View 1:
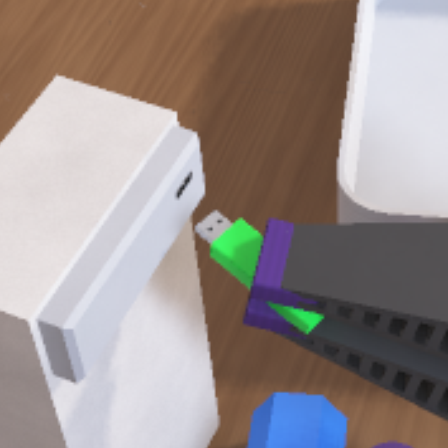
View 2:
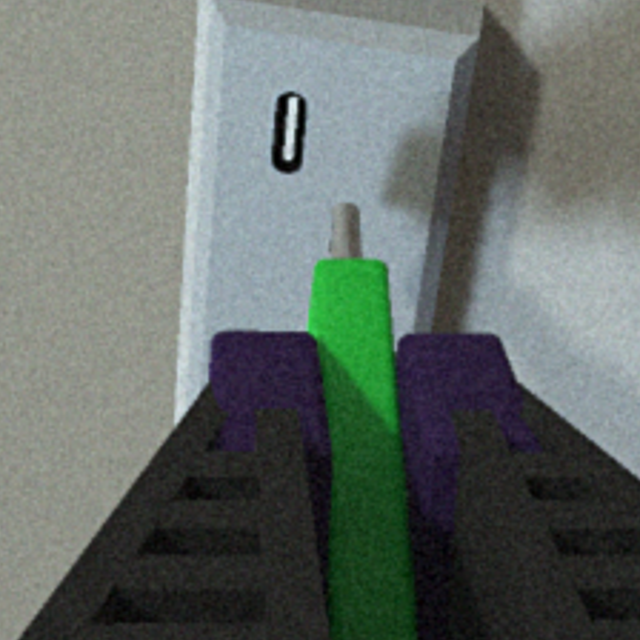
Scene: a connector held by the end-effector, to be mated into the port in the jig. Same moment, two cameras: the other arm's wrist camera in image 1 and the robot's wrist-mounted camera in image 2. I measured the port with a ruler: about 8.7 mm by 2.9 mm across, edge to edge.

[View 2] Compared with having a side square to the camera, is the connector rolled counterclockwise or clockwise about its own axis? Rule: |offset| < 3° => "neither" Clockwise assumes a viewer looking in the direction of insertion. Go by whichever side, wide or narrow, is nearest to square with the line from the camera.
clockwise

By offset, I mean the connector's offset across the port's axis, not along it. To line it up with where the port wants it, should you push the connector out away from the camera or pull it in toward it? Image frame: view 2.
Pull in

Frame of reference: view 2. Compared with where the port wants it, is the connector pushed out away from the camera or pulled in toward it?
Pushed out

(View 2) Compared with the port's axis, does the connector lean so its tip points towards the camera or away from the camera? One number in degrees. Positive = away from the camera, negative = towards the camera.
-14

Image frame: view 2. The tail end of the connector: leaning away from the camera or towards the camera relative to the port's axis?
away

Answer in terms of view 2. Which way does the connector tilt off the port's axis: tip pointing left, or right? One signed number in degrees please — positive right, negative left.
-14

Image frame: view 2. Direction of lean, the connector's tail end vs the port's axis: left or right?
right
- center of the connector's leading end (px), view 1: (205, 220)
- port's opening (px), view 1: (184, 185)
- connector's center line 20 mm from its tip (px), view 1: (262, 267)
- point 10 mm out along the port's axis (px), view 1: (218, 196)
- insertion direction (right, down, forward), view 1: [-0.92, -0.27, 0.27]
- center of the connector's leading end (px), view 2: (341, 230)
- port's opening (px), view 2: (289, 133)
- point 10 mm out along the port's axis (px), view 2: (268, 195)
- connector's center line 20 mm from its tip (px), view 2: (353, 441)
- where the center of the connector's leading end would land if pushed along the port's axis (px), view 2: (353, 181)
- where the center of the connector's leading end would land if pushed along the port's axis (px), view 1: (179, 211)
